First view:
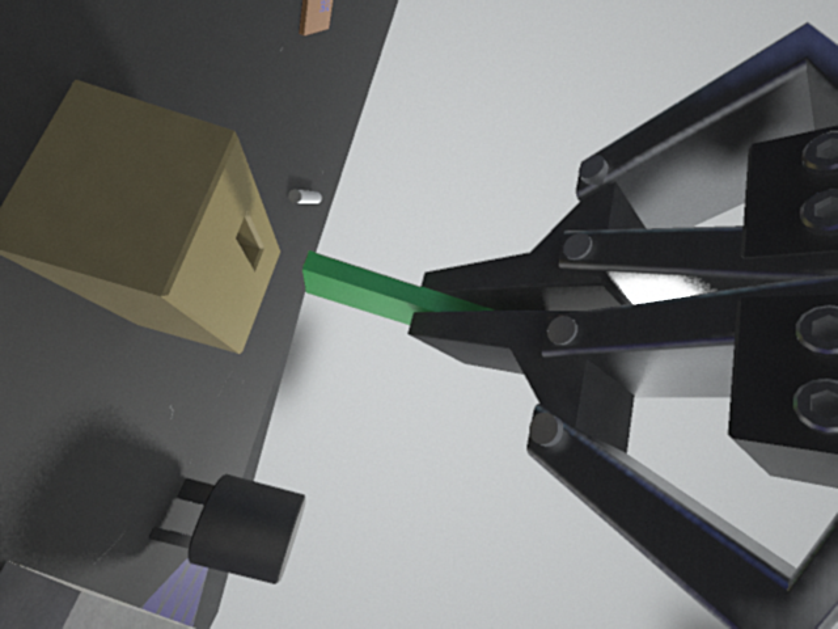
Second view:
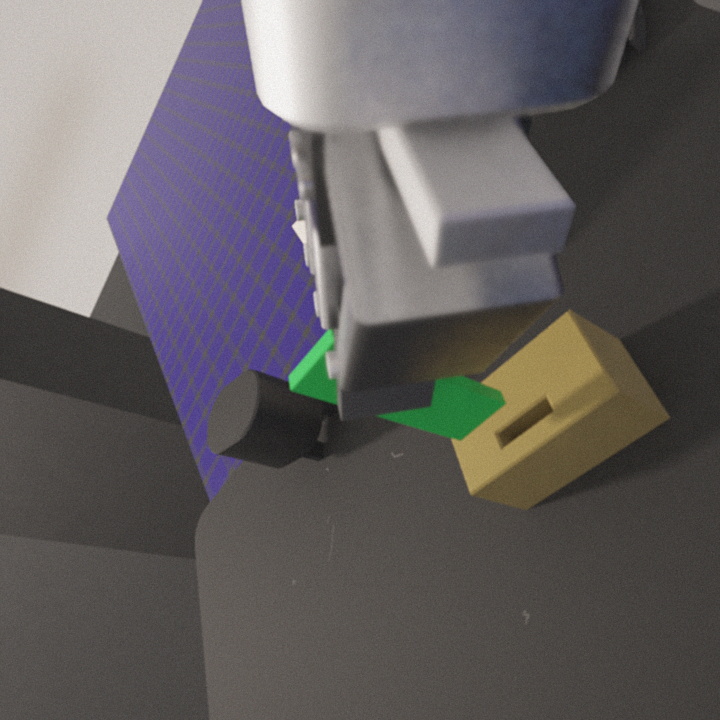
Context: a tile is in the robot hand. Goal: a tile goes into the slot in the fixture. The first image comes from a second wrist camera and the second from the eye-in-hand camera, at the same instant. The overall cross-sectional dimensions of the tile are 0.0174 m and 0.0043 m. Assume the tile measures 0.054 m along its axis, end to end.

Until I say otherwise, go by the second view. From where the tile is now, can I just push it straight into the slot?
No. Shift the tile 3 mm up in the image and 4 mm closer to the camera. Then slide it straight in.
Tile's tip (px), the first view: [307, 273]
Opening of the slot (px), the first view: [251, 243]
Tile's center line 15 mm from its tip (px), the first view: [372, 294]
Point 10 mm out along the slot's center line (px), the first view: [298, 258]
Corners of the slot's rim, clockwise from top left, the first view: [246, 214], [262, 249], [255, 268], [237, 236]
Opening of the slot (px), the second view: [523, 422]
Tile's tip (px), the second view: [481, 416]
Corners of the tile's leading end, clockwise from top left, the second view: [456, 428], [501, 391], [507, 403], [461, 441]
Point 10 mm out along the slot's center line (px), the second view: [499, 412]
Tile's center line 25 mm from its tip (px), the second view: [410, 392]
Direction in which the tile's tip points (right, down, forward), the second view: [0.79, 0.28, 0.54]
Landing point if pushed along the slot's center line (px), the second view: [509, 427]
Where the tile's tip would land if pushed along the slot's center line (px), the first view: [253, 256]
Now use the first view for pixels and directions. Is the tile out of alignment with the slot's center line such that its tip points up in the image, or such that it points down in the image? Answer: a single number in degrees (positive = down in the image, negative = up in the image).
-1
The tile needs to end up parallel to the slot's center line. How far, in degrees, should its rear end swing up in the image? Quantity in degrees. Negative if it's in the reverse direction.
+1
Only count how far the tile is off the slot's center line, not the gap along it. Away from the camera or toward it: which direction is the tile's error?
Away from the camera.
